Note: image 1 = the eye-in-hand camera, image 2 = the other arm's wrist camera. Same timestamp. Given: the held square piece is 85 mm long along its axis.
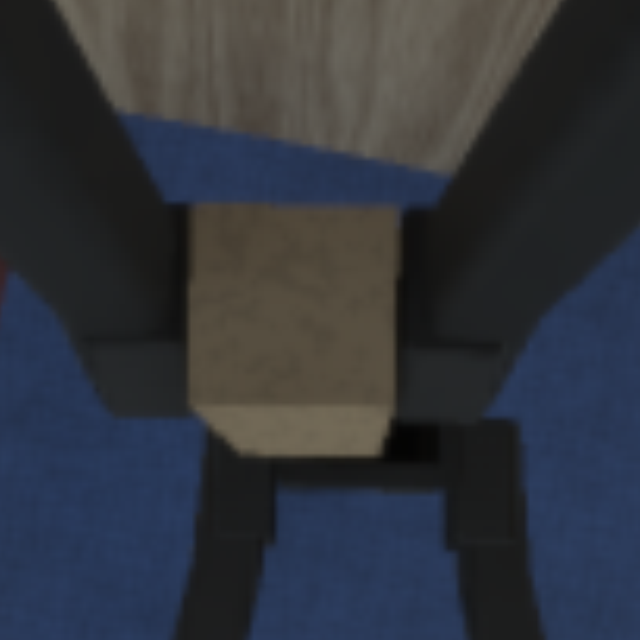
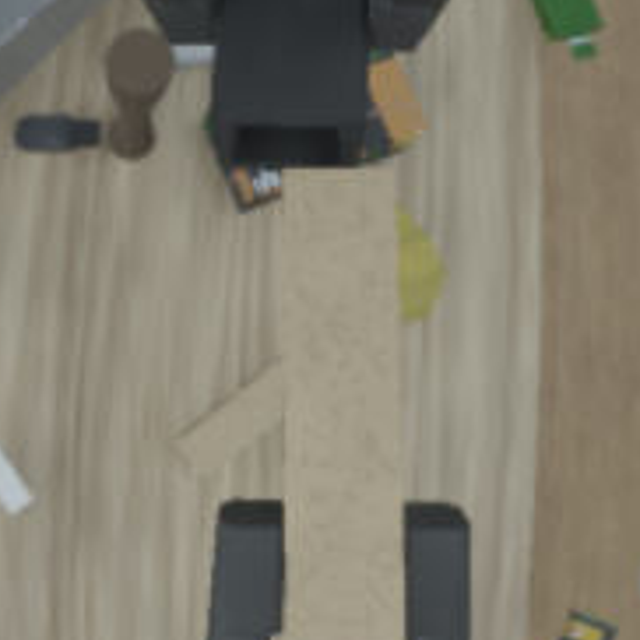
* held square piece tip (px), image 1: [311, 388]
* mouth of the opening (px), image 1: [371, 394]
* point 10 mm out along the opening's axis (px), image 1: [374, 389]
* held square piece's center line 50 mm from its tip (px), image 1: [302, 347]
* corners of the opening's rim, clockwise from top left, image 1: [304, 326], [441, 330], [437, 464], [301, 460]
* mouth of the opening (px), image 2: [287, 147]
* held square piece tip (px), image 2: [335, 185]
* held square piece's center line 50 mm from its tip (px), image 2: [339, 454]
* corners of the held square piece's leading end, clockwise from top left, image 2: [282, 168], [394, 169], [382, 201], [282, 201]
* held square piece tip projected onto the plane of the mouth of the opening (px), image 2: [335, 149]
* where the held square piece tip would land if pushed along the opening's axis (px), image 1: [310, 392]
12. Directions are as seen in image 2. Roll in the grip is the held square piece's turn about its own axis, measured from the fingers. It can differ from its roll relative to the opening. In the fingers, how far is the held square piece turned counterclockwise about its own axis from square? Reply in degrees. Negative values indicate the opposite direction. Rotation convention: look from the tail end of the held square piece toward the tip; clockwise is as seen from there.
0
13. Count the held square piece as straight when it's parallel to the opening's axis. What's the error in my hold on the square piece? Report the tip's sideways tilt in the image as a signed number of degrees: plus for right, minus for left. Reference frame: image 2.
-2°
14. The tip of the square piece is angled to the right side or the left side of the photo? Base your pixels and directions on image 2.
It is angled to the left side.
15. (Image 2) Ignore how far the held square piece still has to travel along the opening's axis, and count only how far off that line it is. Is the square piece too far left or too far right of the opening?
right
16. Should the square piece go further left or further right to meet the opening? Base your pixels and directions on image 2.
left
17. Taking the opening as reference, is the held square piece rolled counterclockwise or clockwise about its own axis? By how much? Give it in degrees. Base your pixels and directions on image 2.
0°
